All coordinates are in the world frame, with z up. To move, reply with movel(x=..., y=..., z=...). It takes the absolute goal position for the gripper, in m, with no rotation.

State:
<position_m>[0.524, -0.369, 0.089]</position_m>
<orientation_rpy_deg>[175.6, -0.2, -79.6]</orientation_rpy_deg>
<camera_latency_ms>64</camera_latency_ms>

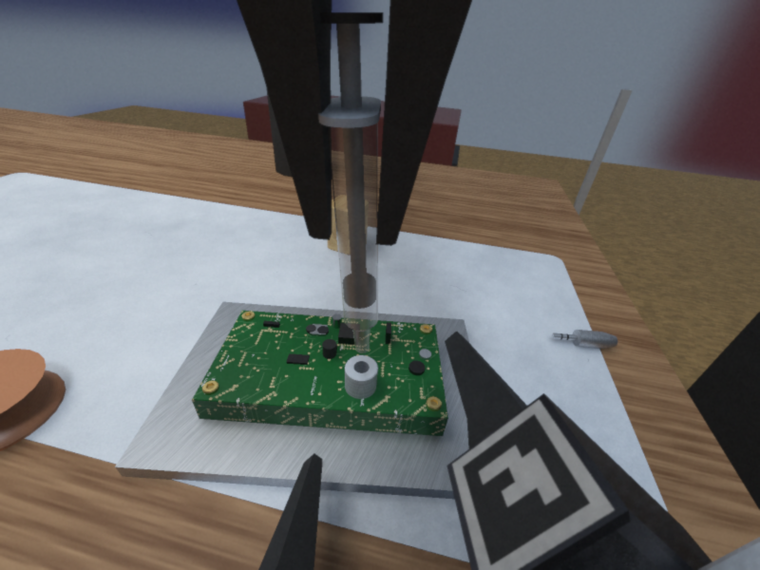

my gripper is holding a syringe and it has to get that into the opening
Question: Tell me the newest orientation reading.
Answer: [175.6, -0.2, -79.6]
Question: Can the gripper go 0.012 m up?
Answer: movel(x=0.524, y=-0.369, z=0.101)
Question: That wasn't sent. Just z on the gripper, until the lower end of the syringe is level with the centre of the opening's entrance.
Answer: movel(x=0.524, y=-0.369, z=0.064)
